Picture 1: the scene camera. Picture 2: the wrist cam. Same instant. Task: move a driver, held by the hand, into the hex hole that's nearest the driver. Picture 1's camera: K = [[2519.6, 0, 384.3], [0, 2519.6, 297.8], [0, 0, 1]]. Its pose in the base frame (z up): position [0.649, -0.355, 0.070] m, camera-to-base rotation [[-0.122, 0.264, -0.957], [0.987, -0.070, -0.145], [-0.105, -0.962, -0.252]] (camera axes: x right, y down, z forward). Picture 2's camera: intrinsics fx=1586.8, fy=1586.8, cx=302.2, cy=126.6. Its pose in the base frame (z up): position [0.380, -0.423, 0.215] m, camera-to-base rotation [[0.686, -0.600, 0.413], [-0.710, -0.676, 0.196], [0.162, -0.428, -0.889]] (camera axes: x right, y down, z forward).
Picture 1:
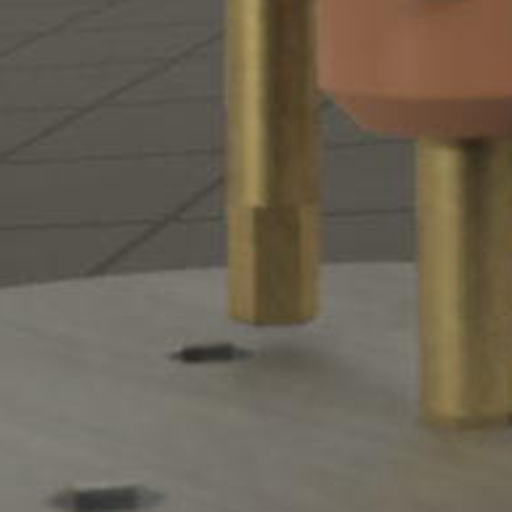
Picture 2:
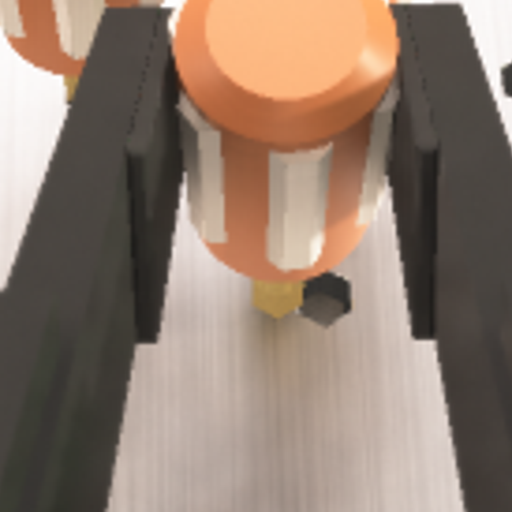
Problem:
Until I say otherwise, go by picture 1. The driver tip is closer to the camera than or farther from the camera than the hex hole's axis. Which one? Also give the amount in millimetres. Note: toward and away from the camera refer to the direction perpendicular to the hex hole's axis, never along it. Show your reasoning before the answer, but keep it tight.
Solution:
Picture 1: tip at (274, 320), hex hole at (211, 352)
Picture 2: tip at (277, 292), hex hole at (324, 296)
Let g be the gap along the axis, d the offset away from picture 1's camera, and s the offset to the right in picture 1
s ≈ 5.2 mm
In picture 1 it looks 2.5 mm out along the axis: 0.98 g + 0.2 d = 2.5
In picture 2 it looks -0.7 mm out along the axis: 0.34 g - 0.87 d + 0.36 s = -0.7
Solving: g = 1.8 mm, d = 3.7 mm
=> Farther, 3.7 mm

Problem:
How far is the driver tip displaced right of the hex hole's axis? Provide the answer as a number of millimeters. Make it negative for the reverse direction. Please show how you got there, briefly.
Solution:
Tip at (274, 320), hex hole at (211, 352)
Gap along the axis ≈ 1.8 mm
Pushed straight in, it lands at (275, 341)
Its miss has a component of 63.9 px right
Scale that way ≈ 12.23 px/mm
Offset = 63.9 / 12.23 = 5.2 mm
=> 5.2
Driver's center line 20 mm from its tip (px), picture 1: (272, 78)
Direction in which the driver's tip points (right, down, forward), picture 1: [0.00, 0.99, 0.17]
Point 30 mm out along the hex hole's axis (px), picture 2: (341, 211)
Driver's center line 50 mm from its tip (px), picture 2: (282, 133)
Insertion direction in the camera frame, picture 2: [-0.05, 0.43, 0.90]
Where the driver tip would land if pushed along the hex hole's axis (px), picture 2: (276, 297)
